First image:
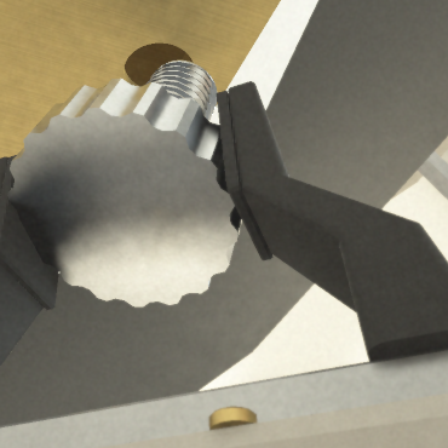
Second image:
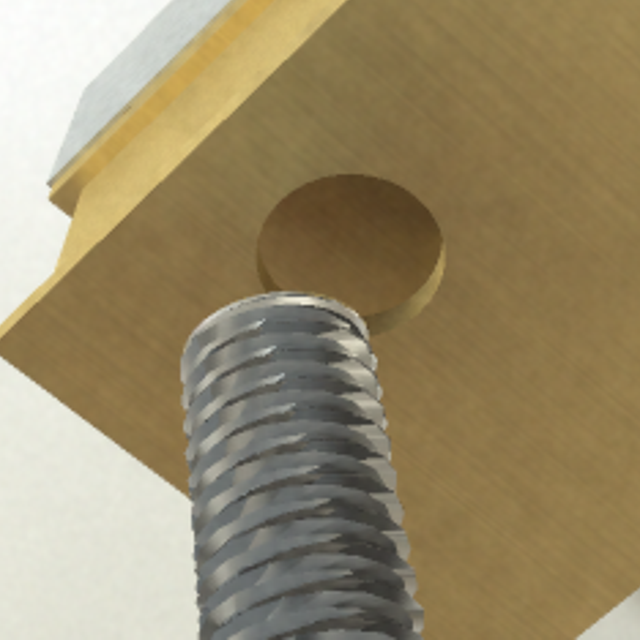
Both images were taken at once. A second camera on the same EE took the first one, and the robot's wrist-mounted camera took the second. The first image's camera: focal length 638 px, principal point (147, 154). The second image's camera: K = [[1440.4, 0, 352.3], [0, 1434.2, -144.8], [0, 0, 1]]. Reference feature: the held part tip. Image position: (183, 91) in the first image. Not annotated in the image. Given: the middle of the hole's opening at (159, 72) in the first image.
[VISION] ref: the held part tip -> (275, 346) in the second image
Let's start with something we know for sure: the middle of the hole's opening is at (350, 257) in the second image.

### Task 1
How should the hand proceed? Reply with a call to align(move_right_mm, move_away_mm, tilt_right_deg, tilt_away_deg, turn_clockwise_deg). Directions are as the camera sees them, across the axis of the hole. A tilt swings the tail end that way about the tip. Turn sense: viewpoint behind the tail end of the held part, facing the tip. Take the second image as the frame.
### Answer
align(6.0, -1.4, -9, -19, 0)
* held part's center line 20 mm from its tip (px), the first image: (161, 134)
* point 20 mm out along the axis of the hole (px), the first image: (160, 130)
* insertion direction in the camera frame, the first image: [0.00, -0.72, 0.70]
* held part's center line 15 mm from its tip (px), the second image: (297, 520)
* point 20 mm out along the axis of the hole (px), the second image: (349, 405)
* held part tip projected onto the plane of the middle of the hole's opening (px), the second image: (282, 268)
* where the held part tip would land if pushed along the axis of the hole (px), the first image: (181, 60)
